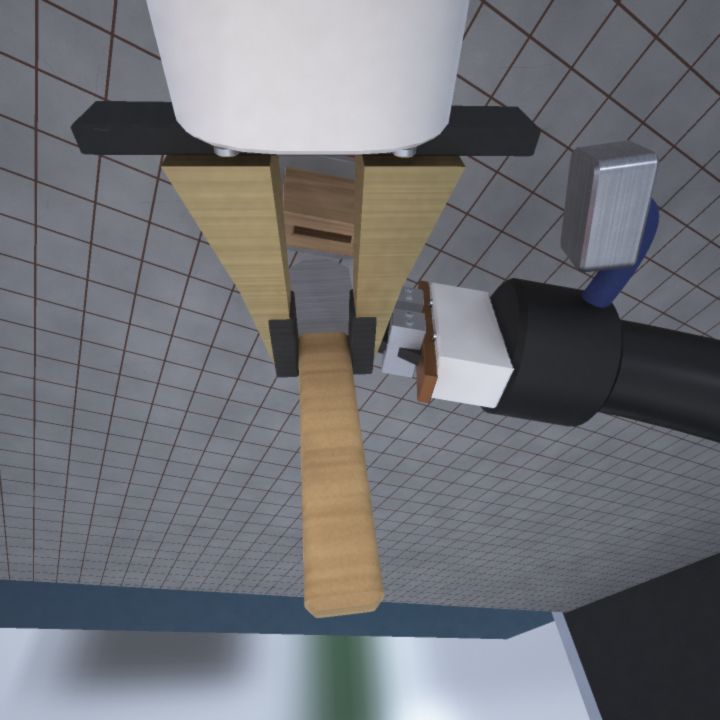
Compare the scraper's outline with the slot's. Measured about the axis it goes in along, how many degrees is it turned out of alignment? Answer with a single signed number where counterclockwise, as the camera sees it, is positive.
+12 degrees

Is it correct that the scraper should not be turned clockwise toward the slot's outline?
No

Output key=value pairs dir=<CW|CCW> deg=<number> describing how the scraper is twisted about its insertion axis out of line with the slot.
dir=CCW deg=12

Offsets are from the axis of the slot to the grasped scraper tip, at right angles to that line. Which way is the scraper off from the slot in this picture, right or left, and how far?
Left, 3.5 mm

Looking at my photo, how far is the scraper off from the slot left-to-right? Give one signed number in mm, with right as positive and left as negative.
-3.5 mm

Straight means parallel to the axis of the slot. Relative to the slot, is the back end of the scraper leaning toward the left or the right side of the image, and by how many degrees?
Toward the right side, 2 degrees

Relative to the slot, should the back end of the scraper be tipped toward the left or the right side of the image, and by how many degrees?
Toward the left side, 2 degrees

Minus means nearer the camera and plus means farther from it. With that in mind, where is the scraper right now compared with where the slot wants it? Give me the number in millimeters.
-4.1 mm

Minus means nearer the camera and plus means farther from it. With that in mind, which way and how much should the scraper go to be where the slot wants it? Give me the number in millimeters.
+4.1 mm

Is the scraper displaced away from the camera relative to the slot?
No
